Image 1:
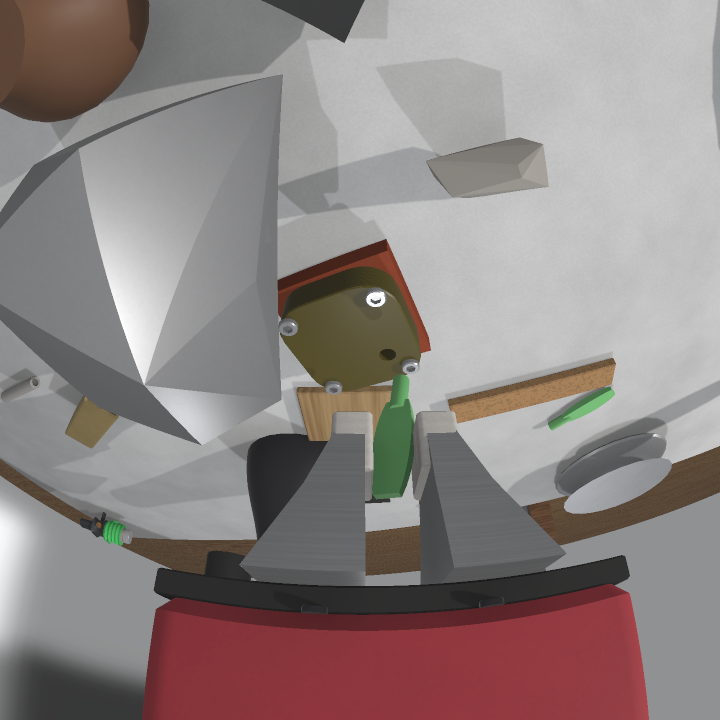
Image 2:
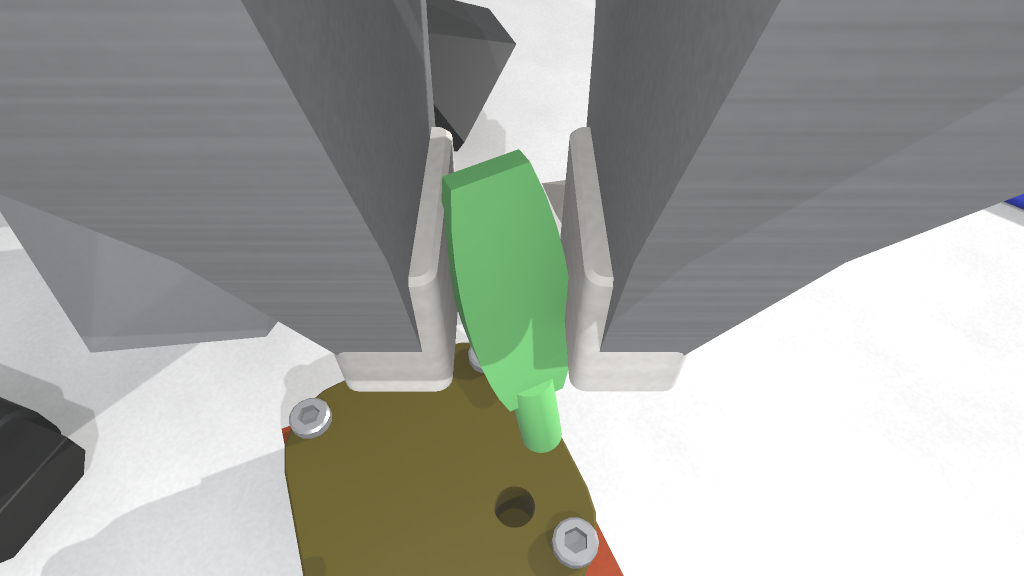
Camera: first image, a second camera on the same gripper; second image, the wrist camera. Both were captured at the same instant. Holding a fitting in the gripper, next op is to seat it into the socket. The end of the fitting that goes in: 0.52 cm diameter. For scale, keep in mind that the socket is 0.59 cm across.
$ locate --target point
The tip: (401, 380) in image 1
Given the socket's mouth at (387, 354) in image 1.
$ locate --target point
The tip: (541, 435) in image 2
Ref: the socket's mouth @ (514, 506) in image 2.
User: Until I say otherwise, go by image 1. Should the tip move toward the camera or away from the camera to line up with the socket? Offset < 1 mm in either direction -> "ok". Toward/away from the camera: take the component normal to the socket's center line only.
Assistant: Away
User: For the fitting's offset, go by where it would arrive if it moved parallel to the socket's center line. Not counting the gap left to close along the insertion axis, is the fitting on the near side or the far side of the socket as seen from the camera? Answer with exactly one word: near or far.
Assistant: near
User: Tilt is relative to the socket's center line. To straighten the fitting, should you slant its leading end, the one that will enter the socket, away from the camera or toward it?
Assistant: toward
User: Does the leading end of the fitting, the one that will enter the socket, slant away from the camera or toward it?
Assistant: away
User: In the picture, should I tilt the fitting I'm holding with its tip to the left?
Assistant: Yes
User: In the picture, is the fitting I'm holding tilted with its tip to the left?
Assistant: No
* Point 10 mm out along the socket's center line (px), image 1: (388, 377)
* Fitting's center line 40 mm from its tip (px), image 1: (387, 493)
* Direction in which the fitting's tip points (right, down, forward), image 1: [0.15, -0.66, 0.73]
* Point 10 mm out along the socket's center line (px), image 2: (514, 480)
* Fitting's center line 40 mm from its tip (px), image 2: (487, 176)
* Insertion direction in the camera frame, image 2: [0.00, 0.63, 0.78]
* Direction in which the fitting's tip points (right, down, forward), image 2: [0.15, 0.70, 0.70]
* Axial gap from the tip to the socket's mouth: 15 mm
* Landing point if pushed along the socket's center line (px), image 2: (537, 478)
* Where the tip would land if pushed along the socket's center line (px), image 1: (398, 346)
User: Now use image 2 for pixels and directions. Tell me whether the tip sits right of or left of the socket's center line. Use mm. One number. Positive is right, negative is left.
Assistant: 3
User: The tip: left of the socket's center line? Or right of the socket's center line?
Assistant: Right
